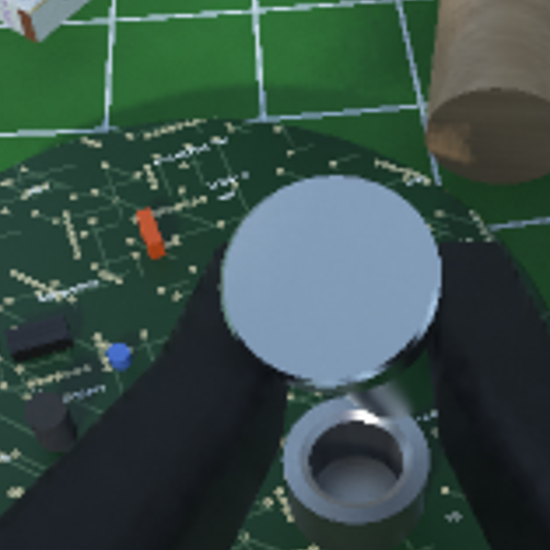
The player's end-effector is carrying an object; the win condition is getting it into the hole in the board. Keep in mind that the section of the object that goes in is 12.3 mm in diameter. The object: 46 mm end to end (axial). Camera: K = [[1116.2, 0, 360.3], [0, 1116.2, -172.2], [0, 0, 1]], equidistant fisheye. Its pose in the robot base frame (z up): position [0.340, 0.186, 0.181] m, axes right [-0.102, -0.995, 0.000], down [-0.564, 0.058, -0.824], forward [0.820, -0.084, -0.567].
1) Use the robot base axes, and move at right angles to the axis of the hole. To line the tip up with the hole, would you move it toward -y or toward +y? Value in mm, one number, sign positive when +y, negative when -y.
4.9

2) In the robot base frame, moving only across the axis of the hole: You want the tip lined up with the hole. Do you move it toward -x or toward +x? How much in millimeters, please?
-x, 3.3 mm

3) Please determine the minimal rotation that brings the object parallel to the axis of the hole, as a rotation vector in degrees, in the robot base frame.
[10, 16, 0]

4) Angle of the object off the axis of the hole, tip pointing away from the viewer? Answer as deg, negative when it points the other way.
16.9

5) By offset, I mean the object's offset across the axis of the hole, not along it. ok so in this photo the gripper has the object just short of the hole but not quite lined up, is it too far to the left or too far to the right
too far to the right

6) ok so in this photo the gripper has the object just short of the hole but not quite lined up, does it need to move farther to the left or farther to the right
farther to the left

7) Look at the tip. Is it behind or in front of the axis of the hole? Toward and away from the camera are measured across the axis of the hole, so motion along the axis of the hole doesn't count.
Behind

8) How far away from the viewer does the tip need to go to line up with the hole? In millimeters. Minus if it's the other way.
-3.9

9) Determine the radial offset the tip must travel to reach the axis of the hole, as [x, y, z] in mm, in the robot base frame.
[-3.3, 4.9, 0.0]

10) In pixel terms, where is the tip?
[391, 372]

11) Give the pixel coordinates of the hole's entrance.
[356, 458]

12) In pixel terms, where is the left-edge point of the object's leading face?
[343, 372]

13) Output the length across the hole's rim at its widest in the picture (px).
95 px

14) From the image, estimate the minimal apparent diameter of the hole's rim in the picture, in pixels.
83 px

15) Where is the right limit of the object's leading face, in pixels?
[440, 371]

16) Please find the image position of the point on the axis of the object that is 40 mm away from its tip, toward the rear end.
[339, 294]

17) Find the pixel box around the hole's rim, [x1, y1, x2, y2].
[308, 417, 403, 500]

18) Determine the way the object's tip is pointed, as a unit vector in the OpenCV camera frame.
[0.15, 0.62, 0.77]

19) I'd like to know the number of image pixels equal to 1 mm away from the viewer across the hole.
6.3

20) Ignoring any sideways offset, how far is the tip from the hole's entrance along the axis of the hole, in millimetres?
19.5 mm

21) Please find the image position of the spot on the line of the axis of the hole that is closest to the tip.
[355, 398]

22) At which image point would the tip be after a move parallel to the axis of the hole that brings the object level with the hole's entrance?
[388, 434]

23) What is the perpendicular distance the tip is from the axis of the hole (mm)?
5.9 mm
